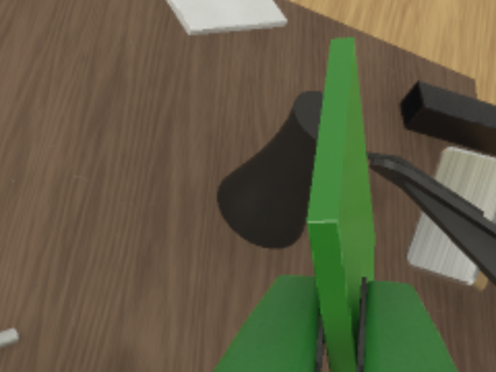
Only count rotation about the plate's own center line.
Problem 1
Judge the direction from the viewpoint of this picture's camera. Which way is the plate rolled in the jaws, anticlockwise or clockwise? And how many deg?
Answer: anticlockwise, 9°
